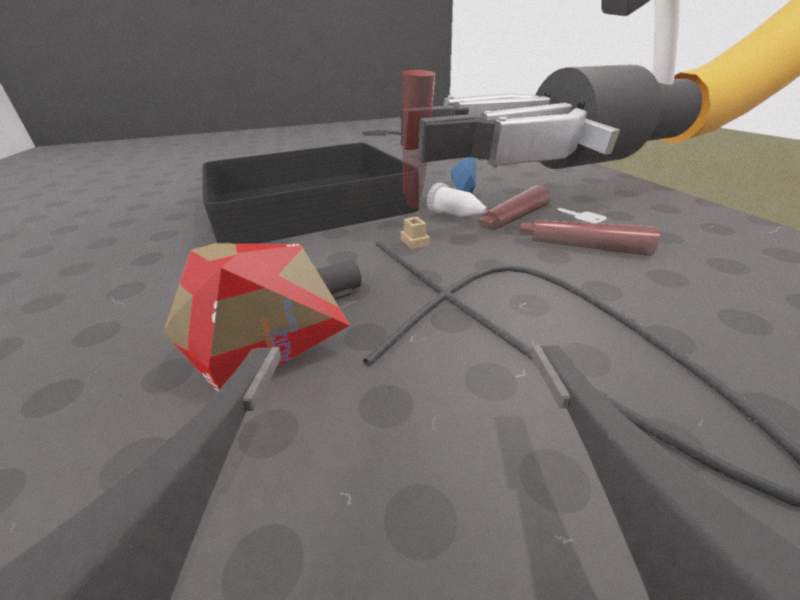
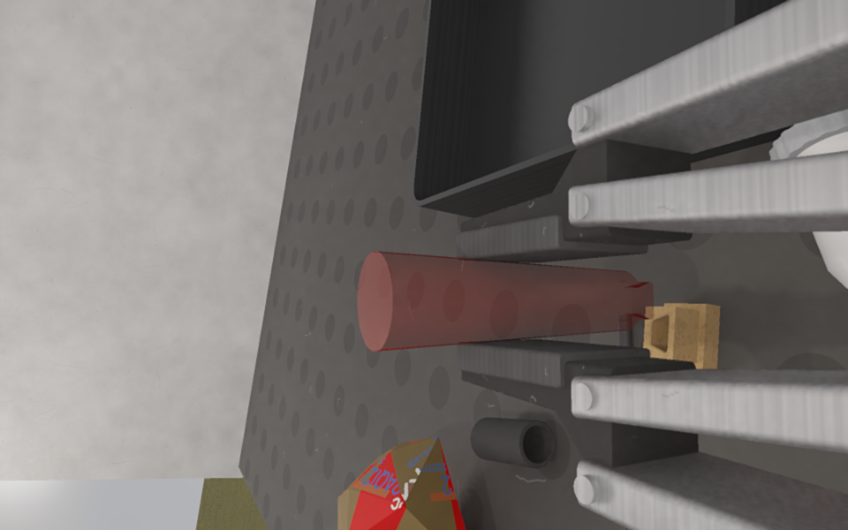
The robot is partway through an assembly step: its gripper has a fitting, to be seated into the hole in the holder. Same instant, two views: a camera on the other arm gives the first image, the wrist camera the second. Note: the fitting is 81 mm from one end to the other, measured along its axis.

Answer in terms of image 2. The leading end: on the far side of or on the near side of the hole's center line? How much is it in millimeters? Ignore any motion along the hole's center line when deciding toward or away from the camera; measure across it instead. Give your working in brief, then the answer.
Image 2: leading end at (645, 300), hole at (658, 332)
Image 1: leading end at (412, 205), hole at (414, 221)
Let g be the gap along the axis, d the offset away from image 2's camera, and s the offset downward in image 2
s ≈ -8.2 mm
In image 2 it looks 4.2 mm out along the axis: 0.66 g + 0.75 d + 0.03 s = 4.2
In image 1 it looks 10.9 mm out along the axis: 0.93 g - 0.12 d - 0.35 s = 10.9
Solving: g = 8.4 mm, d = -1.5 mm
So: Near side, 1.5 mm

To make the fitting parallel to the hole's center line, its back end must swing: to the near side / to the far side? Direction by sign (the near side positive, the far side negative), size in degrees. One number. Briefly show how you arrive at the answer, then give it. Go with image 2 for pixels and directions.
If it were straight, the fitting would be seen about 43° from end-on
It's seen about 41° from end-on
Its back end leans 43 - 41 = 2° to the near side, so its leading end points to the far side
So: -2

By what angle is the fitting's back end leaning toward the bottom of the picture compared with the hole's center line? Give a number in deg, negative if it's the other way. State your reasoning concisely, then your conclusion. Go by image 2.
Leading end at (645, 300)
50 mm back along its center line: (494, 300)
If it were straight, that would be at (493, 275)
The difference has a component of 24.9 px toward the bottom of the picture
At about 4.28 px/mm, that's 24.9 / 4.28 = 5.8 mm
Its back end leans asin(5.8 / 50) = 7° that way, so its leading end points toward the top of the picture
So: +7

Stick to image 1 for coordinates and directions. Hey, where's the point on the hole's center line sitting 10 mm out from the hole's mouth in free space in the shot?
(414, 207)

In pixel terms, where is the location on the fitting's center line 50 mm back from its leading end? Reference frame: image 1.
(416, 130)

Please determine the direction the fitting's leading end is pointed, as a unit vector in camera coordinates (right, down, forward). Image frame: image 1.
[-0.02, 0.77, 0.63]

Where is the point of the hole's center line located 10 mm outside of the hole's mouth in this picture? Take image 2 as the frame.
(633, 329)

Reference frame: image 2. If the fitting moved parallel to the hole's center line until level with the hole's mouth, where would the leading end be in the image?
(667, 304)

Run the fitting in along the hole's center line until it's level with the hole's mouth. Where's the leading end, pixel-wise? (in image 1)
(412, 217)
